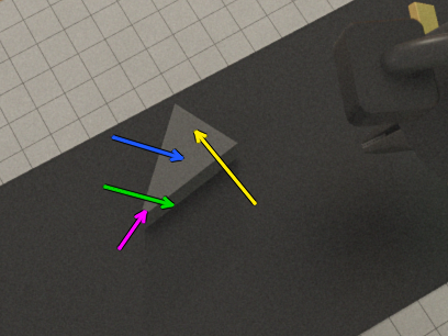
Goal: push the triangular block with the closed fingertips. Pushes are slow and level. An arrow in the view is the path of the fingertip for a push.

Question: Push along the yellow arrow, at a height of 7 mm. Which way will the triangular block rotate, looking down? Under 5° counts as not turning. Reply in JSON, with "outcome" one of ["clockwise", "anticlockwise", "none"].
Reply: {"outcome": "anticlockwise"}
